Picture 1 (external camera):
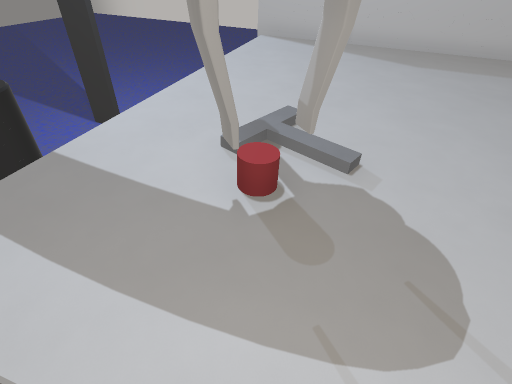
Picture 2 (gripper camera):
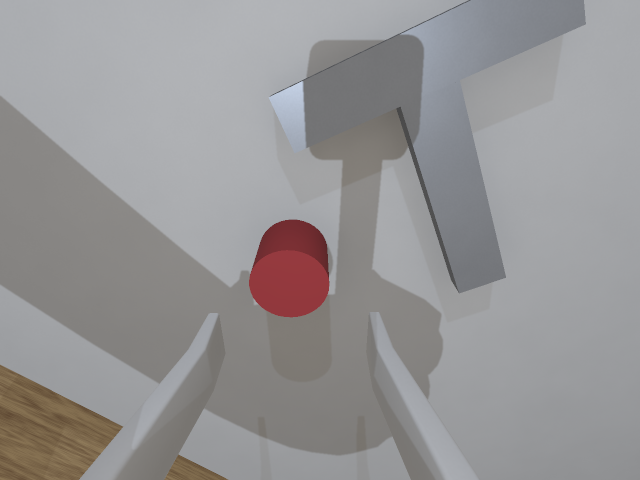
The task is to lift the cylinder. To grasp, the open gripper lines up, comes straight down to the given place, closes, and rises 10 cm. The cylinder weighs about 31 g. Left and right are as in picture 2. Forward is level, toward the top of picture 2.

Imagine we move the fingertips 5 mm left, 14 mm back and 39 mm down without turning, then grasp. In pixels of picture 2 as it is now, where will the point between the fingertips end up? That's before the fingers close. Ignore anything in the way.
(290, 303)

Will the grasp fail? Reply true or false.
true

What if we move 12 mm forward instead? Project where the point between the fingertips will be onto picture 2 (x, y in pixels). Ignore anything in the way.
(294, 311)

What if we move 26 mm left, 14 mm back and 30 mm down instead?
(247, 315)

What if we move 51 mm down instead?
(300, 269)

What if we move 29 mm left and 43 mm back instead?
(235, 405)
